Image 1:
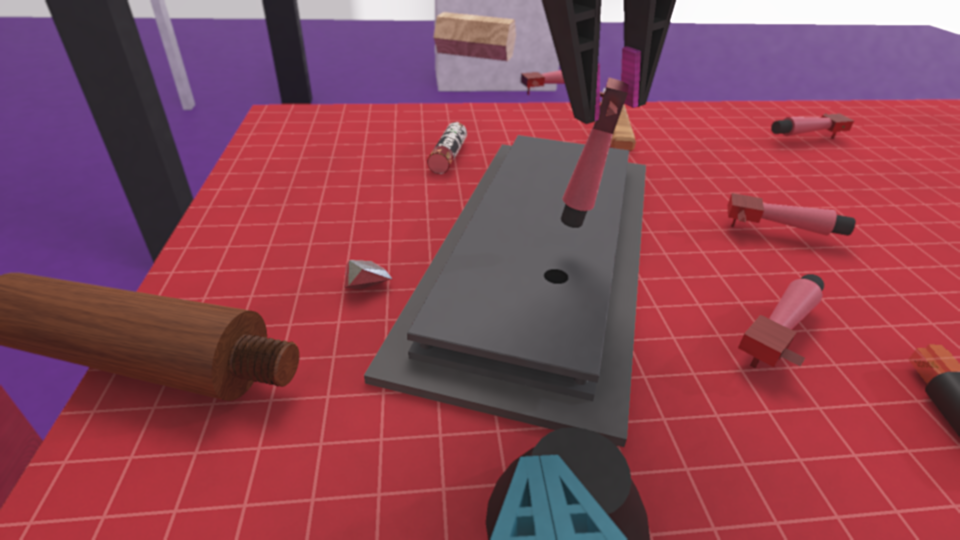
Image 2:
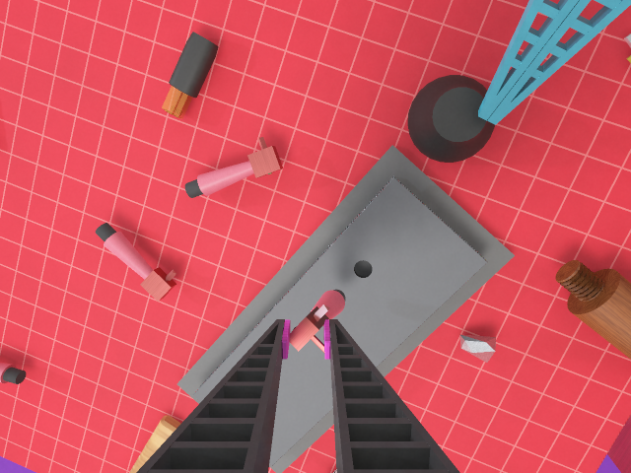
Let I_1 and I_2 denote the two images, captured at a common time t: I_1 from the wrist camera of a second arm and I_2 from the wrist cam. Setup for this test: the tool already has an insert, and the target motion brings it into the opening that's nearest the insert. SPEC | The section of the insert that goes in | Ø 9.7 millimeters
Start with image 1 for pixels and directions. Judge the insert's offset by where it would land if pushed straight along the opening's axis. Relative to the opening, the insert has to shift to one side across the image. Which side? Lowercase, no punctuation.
left
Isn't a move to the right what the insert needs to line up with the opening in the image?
No
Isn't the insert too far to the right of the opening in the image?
Yes
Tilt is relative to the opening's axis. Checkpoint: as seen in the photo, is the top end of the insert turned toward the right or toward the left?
right
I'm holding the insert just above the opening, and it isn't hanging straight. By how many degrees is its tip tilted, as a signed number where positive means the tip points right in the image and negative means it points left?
-9°
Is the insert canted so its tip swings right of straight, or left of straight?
Left
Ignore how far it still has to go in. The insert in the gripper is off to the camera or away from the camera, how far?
Away from the camera, 17.9 mm.
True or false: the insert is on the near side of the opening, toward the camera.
False
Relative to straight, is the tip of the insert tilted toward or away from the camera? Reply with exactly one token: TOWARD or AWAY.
TOWARD
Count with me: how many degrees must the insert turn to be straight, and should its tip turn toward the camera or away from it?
3 degrees, away from the camera.
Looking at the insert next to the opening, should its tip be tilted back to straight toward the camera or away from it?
Its tip should be tilted back away from the camera.
